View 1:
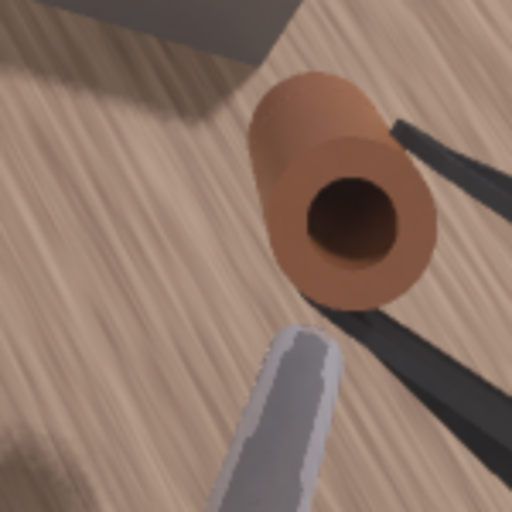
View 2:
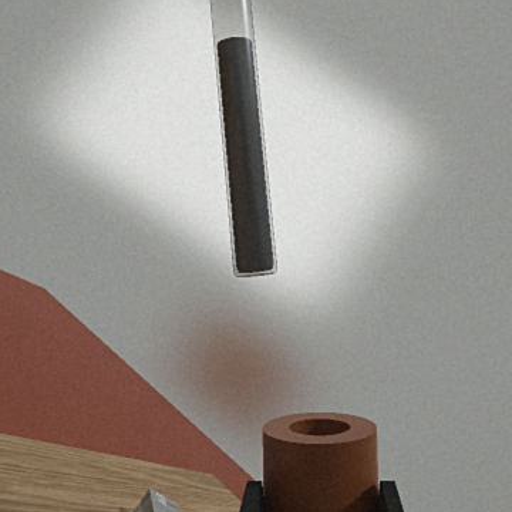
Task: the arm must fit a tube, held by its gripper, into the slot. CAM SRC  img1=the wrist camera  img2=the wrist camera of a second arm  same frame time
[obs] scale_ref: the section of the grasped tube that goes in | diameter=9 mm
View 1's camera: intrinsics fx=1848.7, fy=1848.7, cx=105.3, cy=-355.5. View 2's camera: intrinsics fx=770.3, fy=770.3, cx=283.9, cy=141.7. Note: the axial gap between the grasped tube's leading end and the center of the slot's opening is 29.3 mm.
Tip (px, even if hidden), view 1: [305, 361]
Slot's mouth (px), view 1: [352, 223]
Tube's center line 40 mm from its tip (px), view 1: [265, 486]
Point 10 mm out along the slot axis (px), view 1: [360, 241]
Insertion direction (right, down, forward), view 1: [0.03, 0.09, 1.00]
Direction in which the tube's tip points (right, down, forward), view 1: [0.20, 0.08, 0.98]
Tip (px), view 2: [256, 275]
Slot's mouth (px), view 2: [319, 426]
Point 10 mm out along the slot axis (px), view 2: [318, 374]
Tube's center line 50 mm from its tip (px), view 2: [234, 43]
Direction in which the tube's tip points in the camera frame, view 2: [0.10, 0.97, -0.23]
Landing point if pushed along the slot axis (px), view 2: [257, 424]
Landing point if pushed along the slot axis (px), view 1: [288, 294]

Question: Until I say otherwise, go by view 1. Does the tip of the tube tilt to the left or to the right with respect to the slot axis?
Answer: Right

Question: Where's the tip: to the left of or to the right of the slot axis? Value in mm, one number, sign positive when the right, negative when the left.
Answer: -8

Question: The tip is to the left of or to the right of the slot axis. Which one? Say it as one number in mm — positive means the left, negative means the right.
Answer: 8

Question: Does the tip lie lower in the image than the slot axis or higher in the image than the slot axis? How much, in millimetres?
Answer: Lower, 9 mm

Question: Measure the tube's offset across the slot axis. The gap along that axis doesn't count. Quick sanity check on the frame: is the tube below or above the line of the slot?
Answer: Below

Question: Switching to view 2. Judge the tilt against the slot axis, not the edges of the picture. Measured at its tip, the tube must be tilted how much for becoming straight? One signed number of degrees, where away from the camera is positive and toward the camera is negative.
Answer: +8°
